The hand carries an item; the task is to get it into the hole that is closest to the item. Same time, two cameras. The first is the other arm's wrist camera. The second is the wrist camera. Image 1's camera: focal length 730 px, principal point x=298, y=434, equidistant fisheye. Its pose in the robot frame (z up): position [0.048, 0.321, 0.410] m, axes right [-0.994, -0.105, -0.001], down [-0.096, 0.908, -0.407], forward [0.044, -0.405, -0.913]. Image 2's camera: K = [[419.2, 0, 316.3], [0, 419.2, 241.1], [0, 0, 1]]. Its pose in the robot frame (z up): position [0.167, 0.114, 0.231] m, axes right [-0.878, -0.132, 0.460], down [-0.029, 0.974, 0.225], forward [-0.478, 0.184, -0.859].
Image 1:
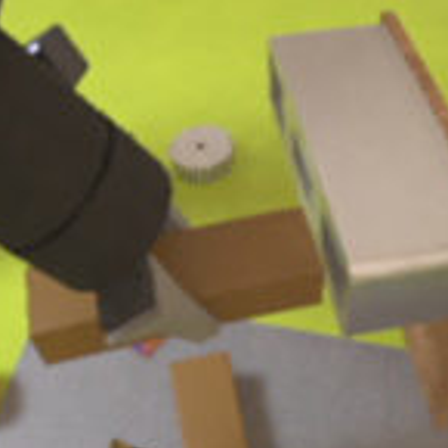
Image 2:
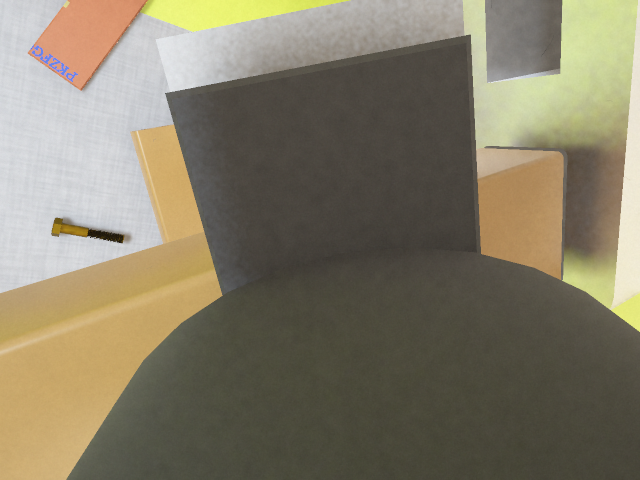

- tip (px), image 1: x=312, y=254
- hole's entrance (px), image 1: x=332, y=262
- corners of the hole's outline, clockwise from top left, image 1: x=322, y=210, x=344, y=278, x=341, y=314, x=320, y=247
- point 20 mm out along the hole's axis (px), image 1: x=288, y=270
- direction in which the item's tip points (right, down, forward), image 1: [0.97, -0.22, 0.09]
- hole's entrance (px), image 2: x=520, y=212
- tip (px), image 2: x=516, y=217
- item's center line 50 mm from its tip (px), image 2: x=367, y=278
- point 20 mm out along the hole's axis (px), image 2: x=471, y=231
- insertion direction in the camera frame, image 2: [0.87, -0.29, 0.39]
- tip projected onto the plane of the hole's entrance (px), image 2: x=537, y=209
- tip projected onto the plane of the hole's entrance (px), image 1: x=331, y=251
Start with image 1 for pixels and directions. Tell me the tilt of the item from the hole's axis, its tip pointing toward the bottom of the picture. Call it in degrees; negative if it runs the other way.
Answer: -1
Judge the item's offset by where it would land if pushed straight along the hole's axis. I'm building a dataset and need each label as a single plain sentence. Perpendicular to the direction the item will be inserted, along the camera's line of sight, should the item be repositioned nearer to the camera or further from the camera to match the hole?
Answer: It should be repositioned further from the camera.
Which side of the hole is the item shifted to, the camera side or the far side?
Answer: The camera side, 3 mm.
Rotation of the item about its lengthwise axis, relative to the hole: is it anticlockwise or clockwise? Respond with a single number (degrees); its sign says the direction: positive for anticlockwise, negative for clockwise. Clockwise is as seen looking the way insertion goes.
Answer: 0
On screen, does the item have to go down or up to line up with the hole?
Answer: Down
